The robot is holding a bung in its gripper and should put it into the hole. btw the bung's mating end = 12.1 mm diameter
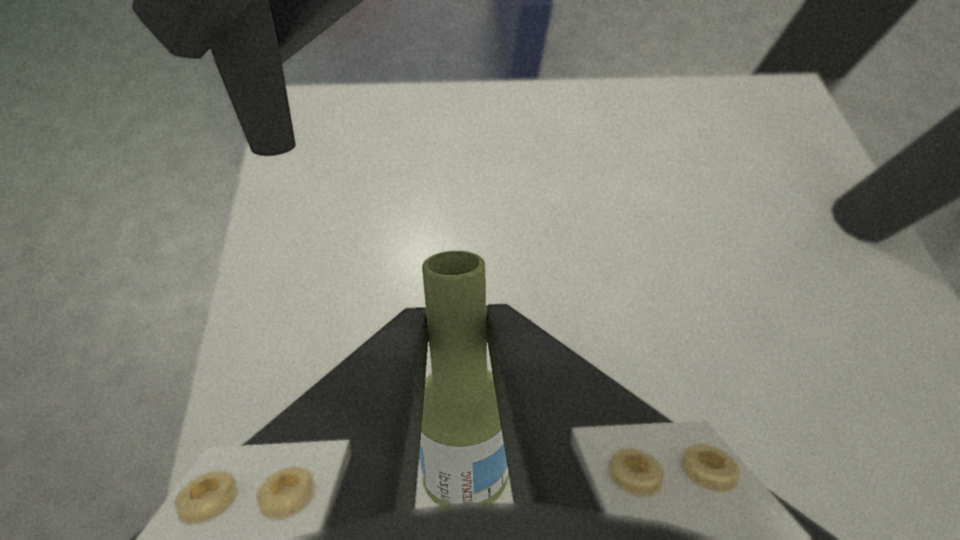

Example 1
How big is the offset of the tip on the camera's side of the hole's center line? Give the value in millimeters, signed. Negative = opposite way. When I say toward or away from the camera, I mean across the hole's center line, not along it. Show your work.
Tip at (273, 146), hole at (453, 262)
Gap along the axis ≈ 28.2 mm
Pushed straight in, it lands at (300, 258)
Its miss has a component of 25.1 px further from the camera
Scale that way ≈ 1.68 px/mm
Offset = 25.1 / 1.68 = 14.9 mm
Answer: -14.9

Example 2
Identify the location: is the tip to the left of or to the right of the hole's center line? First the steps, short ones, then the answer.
Tip at (273, 146), hole at (453, 262)
Gap along the axis ≈ 28.2 mm
Pushed straight in, it lands at (300, 258)
Its miss has a component of 151.0 px to the left
Scale that way ≈ 4.08 px/mm
Offset = 151.0 / 4.08 = 37.0 mm
Answer: Left

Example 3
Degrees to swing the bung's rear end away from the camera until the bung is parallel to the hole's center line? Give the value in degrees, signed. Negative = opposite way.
14
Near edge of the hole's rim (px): (459, 274)
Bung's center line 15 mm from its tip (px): (253, 77)
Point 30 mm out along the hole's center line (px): (446, 136)
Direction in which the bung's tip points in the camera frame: [-0.03, 0.76, 0.65]
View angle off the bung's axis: 67 degrees
